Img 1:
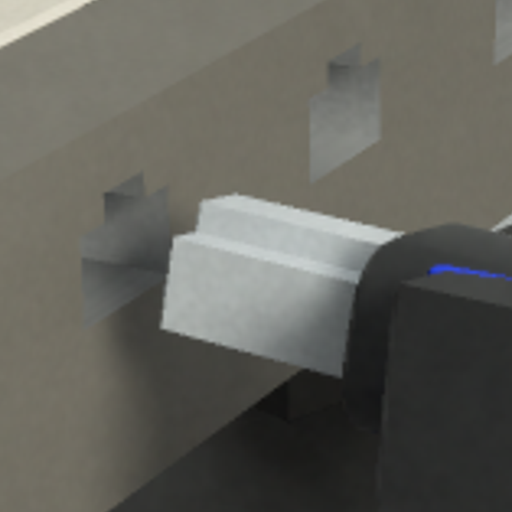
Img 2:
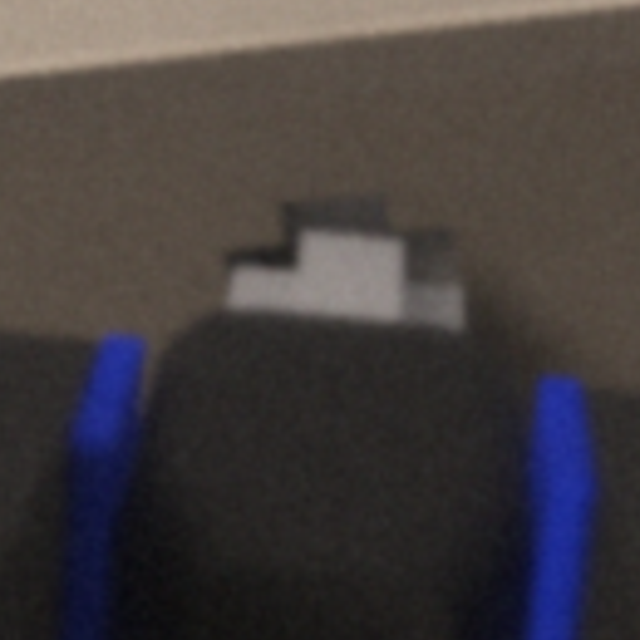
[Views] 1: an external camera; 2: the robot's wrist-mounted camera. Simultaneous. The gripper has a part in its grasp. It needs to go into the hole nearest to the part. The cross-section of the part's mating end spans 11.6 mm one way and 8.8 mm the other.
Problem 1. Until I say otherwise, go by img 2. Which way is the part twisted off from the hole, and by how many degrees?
Clockwise, 12°

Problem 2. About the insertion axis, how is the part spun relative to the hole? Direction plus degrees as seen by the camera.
CW 12°

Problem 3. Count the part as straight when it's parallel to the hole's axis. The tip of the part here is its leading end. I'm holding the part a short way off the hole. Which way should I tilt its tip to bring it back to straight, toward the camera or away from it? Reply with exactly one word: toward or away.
away
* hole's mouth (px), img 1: [126, 256]
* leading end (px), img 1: [205, 271]
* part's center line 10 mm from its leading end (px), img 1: [333, 304]
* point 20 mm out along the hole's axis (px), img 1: [382, 306]
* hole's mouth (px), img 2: [346, 303]
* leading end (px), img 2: [343, 337]
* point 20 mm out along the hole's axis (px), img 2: [335, 418]
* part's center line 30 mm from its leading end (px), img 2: [323, 577]
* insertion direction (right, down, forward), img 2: [-0.01, -0.34, 0.94]
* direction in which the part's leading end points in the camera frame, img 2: [0.00, -0.40, 0.92]
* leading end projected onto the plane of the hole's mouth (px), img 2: [346, 303]
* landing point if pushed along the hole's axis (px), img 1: [126, 256]

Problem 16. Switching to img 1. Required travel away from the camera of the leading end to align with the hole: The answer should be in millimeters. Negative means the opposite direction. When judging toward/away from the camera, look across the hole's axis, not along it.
0.0

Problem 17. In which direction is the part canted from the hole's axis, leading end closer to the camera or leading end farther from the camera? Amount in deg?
closer, 1 degree

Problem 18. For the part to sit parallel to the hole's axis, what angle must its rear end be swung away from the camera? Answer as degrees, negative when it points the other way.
-1
